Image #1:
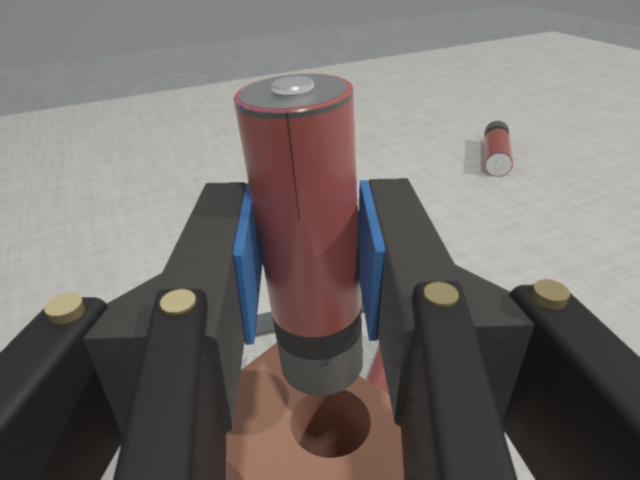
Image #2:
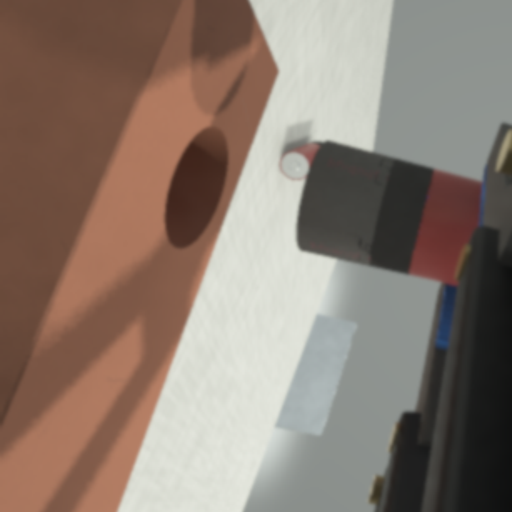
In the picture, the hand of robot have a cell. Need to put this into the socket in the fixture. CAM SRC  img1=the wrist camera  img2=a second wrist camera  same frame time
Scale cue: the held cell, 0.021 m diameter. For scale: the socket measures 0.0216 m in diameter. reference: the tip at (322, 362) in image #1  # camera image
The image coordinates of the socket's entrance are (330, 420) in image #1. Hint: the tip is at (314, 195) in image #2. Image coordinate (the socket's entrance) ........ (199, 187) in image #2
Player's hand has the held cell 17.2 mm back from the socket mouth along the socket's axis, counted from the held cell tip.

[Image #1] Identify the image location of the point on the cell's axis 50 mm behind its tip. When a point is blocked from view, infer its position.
(303, 190)
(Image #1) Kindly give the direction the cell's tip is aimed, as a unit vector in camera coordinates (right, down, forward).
[0.07, 0.82, 0.56]
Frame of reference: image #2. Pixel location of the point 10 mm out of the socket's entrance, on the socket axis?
(261, 204)
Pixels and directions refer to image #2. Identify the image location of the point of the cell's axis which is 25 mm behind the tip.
(447, 228)
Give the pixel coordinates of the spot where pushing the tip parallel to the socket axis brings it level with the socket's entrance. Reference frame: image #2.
(213, 167)
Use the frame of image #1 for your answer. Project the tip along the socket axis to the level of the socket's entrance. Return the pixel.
(323, 404)
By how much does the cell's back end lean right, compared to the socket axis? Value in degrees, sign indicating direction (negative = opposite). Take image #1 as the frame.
-2.5
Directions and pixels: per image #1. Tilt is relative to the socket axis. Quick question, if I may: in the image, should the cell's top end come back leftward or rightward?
It should come back 2.5° rightward.
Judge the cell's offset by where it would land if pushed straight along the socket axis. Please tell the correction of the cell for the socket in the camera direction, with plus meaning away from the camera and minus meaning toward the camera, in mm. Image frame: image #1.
-5 mm
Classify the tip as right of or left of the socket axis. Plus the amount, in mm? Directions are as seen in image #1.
Left, 2 mm
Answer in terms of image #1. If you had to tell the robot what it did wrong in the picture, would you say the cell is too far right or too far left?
I'd say it's too far left.
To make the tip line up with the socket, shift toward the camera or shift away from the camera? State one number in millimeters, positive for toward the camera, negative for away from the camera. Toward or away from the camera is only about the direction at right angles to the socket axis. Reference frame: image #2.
3
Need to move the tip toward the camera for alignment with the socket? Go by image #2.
Yes
